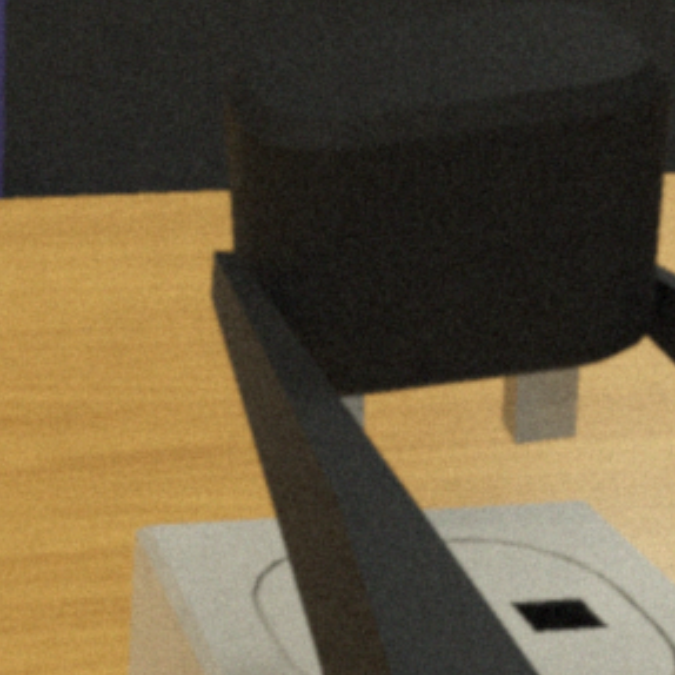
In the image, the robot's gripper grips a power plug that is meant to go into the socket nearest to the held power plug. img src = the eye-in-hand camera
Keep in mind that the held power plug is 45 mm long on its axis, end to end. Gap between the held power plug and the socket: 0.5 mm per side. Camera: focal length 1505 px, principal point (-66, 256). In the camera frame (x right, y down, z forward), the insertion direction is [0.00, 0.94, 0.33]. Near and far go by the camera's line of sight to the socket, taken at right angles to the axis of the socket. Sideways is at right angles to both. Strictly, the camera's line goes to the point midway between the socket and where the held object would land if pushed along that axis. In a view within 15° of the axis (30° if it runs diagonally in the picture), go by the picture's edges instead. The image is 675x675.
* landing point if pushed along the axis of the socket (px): (418, 573)
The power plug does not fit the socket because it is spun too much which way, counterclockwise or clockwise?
clockwise
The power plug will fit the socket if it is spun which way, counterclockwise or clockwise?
counterclockwise
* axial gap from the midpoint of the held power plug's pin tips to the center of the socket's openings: 15.5 mm
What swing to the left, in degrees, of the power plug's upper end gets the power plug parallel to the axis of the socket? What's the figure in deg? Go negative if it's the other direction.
-5
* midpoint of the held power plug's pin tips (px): (434, 446)
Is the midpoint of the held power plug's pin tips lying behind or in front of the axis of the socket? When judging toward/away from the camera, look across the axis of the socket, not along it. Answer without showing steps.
behind
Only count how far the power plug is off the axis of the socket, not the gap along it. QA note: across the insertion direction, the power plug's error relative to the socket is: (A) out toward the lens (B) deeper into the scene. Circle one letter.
B
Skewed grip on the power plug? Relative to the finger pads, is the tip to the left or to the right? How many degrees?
right, 9°
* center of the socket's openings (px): (458, 621)
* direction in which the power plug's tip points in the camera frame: [0.15, 0.87, 0.46]
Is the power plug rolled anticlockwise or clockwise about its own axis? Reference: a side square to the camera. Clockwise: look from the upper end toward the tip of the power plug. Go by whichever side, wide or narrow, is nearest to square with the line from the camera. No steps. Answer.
anticlockwise
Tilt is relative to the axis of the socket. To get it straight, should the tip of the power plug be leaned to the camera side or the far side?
Lean it 11° to the camera side.
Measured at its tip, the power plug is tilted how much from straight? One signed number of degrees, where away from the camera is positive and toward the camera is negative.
+11°
